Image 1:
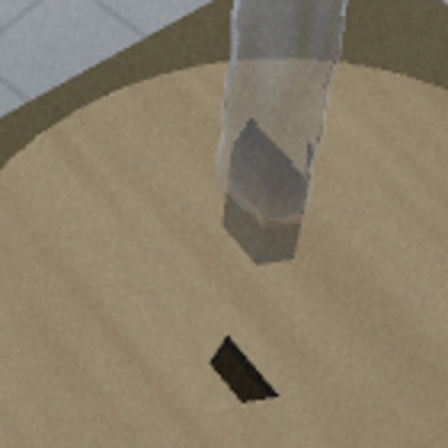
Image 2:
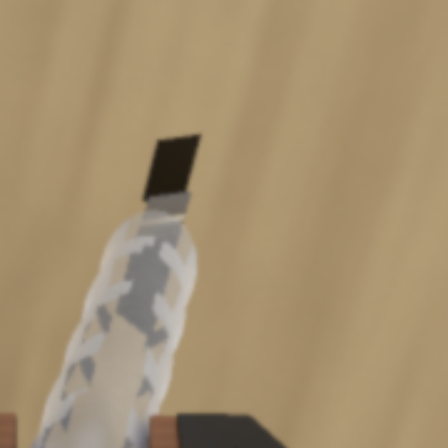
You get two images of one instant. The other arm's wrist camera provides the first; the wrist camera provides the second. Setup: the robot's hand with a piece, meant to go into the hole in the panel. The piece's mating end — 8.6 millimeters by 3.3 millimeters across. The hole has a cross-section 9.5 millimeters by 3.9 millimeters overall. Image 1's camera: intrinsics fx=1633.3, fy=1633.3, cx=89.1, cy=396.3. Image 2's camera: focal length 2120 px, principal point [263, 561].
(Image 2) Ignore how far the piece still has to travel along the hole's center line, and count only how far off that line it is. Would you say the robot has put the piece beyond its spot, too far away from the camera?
No

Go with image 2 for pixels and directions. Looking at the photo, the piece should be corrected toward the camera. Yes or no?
No

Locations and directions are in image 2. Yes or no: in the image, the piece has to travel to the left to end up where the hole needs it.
Yes

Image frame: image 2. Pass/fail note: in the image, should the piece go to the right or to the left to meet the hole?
To the left
